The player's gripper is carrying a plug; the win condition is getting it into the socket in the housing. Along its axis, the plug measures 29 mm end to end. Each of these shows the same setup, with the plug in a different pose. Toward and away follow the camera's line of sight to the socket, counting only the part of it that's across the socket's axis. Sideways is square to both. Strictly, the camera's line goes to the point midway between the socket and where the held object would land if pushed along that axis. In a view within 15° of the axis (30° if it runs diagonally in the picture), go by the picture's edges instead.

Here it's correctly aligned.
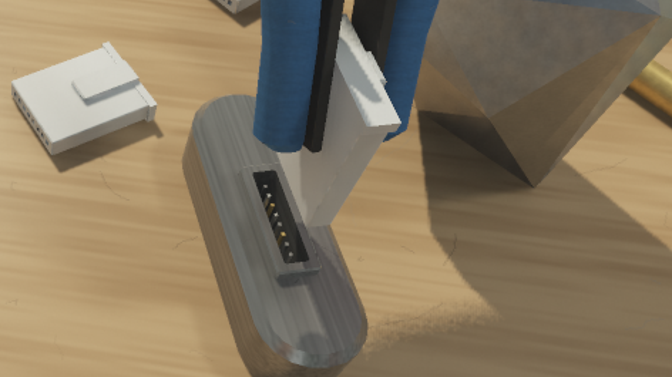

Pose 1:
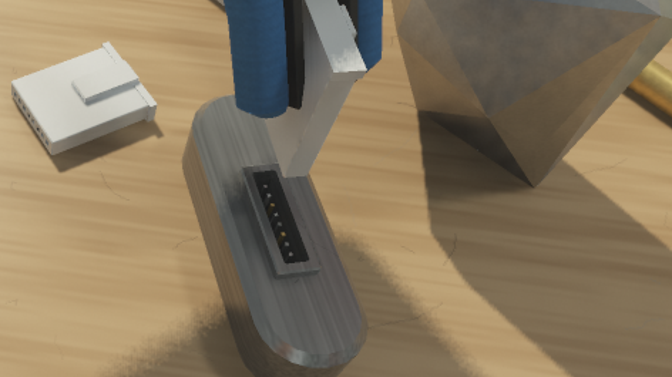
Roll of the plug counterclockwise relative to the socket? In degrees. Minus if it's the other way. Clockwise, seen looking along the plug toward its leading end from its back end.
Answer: -3
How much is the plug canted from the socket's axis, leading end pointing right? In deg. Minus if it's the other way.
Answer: 1
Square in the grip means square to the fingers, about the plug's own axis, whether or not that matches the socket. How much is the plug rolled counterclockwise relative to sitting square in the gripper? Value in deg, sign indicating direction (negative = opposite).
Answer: -25
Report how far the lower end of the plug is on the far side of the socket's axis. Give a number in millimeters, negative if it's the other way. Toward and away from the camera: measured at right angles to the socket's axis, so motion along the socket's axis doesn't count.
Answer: 11
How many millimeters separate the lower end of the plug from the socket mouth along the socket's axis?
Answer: 11 mm
